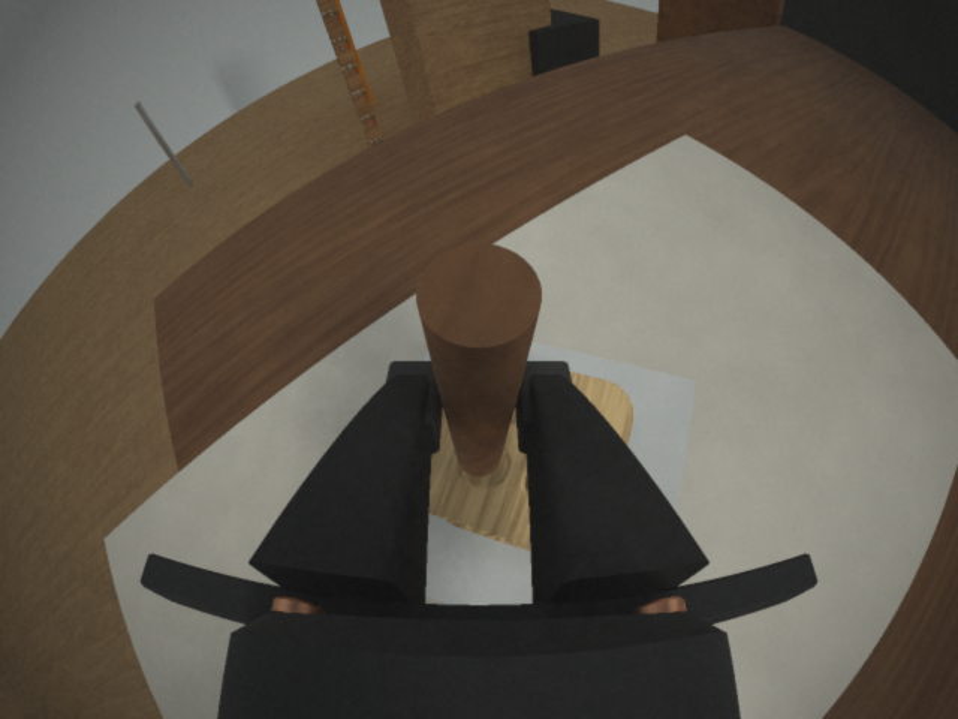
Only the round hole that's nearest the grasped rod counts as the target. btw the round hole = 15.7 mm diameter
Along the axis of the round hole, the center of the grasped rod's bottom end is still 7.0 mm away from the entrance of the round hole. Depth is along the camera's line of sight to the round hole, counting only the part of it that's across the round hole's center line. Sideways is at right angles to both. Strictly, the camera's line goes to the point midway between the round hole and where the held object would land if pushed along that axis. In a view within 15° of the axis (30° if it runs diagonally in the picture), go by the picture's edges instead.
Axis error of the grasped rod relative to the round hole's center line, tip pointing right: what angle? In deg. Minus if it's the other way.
-5.3
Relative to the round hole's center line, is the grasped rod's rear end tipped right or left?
Right
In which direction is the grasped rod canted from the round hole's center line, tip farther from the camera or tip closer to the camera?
Farther
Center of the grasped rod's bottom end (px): (478, 455)
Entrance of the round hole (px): (483, 463)
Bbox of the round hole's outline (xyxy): [460, 441, 507, 486]
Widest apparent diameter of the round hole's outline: 47 px
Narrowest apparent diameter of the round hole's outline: 44 px
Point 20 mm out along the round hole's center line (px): (474, 446)
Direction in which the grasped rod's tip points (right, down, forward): [0.00, 0.42, 0.91]
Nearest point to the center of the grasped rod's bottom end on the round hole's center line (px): (481, 458)
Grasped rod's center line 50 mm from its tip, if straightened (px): (444, 390)
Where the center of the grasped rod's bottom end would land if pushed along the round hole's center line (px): (481, 460)
